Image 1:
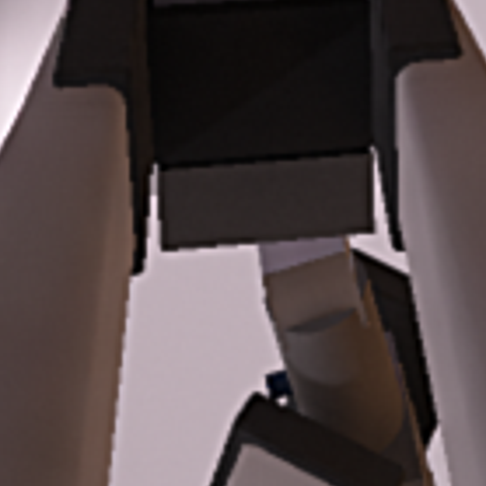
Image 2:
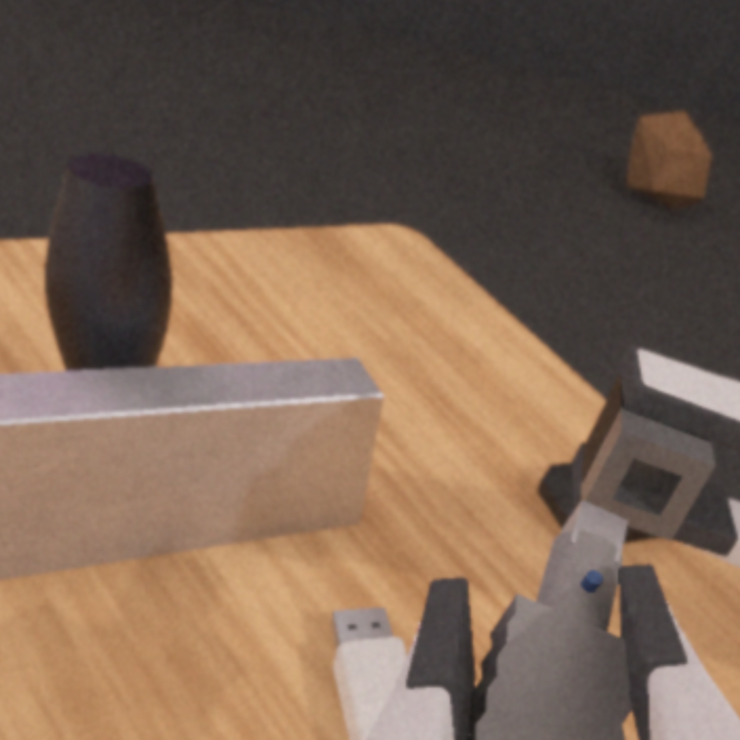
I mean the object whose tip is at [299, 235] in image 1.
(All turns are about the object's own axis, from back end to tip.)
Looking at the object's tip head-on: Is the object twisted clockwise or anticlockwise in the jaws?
anticlockwise
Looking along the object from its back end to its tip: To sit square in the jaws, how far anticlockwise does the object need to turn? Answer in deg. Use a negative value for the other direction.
25
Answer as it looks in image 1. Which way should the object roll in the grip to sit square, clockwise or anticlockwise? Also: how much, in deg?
25 degrees clockwise
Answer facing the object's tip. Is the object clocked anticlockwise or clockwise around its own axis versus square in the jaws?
anticlockwise
